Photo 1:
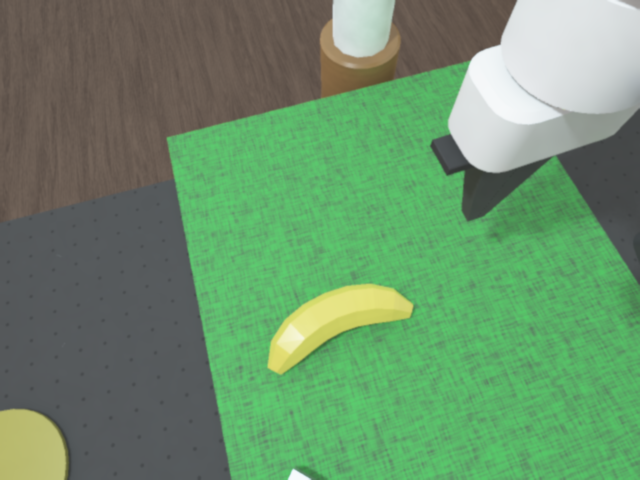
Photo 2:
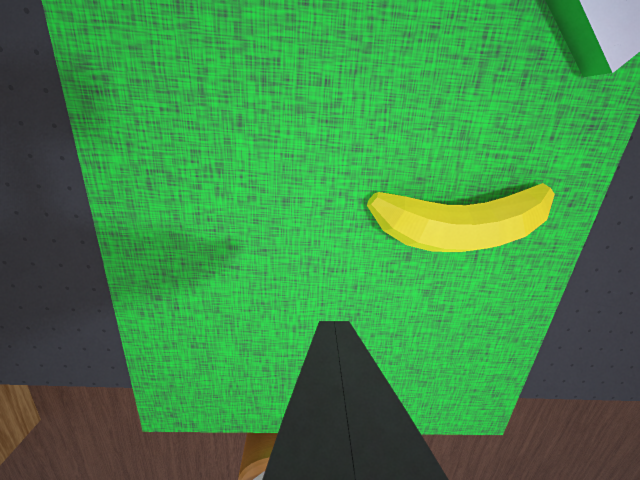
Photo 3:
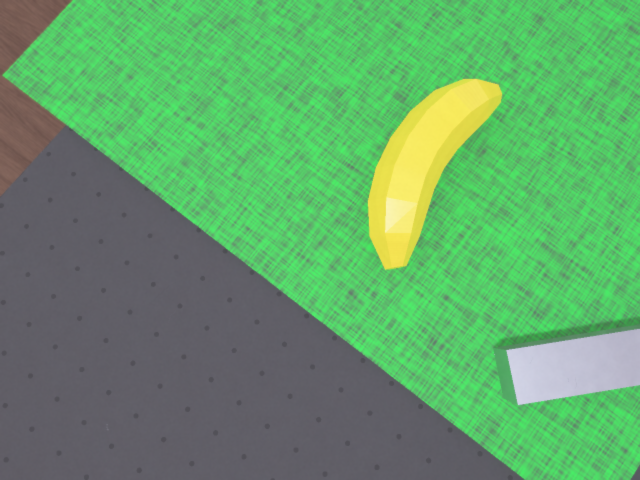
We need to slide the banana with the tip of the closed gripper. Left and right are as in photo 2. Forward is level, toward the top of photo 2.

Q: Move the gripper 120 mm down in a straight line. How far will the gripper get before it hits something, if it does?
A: About 113 mm
